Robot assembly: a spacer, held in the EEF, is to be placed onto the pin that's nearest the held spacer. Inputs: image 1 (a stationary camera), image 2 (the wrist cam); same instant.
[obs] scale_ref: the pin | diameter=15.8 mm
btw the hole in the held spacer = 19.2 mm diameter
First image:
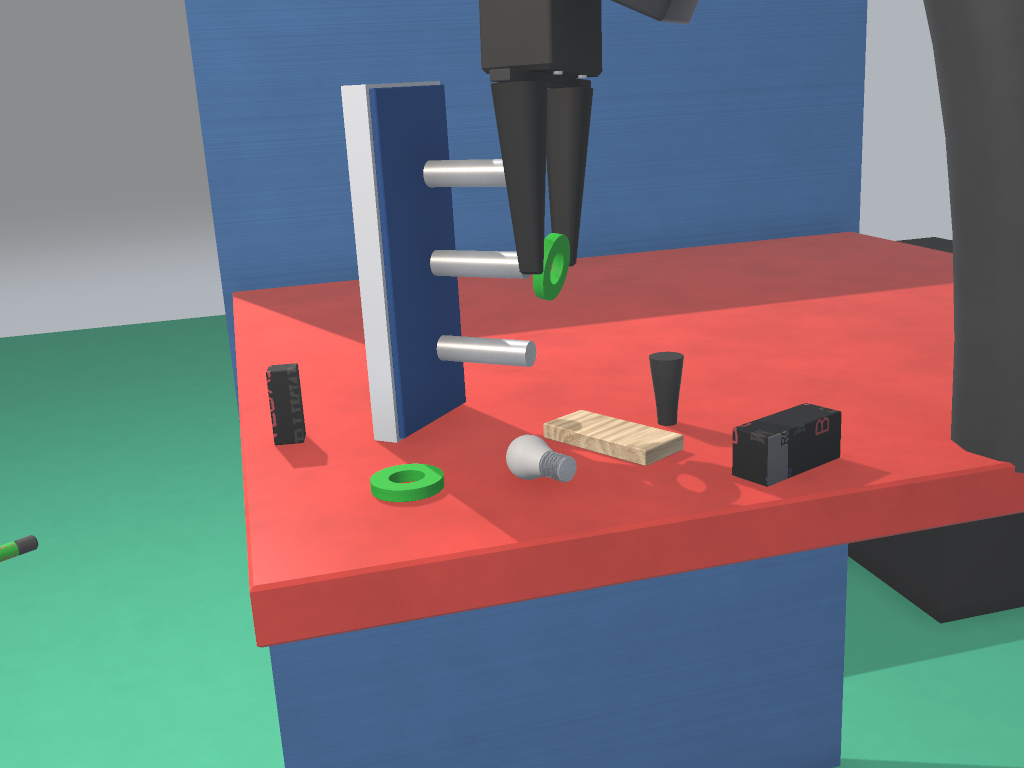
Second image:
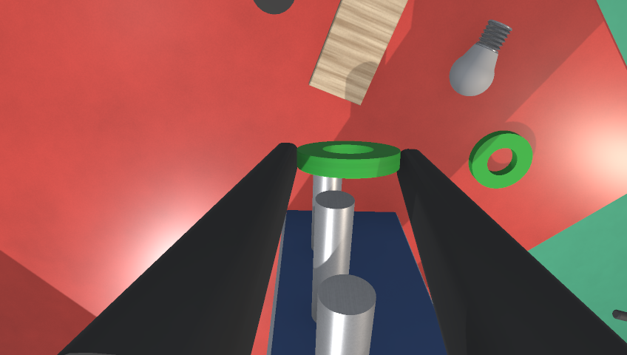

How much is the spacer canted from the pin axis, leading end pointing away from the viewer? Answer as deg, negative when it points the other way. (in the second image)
-10
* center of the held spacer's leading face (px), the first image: x=546, y=265
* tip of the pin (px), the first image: x=526, y=265
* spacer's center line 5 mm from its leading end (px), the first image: x=554, y=267
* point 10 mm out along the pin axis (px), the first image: x=541, y=265
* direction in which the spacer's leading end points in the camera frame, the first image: [-0.90, -0.24, 0.36]
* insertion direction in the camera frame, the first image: [-0.90, -0.07, 0.43]
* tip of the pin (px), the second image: x=335, y=199
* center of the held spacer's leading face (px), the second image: x=347, y=165
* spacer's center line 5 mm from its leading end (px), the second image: x=347, y=153
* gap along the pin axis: 15.0 mm
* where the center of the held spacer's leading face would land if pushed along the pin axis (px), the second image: x=345, y=200
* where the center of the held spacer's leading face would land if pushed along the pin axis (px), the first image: x=523, y=265
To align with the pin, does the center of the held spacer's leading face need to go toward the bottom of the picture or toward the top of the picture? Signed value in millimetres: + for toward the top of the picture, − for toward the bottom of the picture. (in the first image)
-0.2
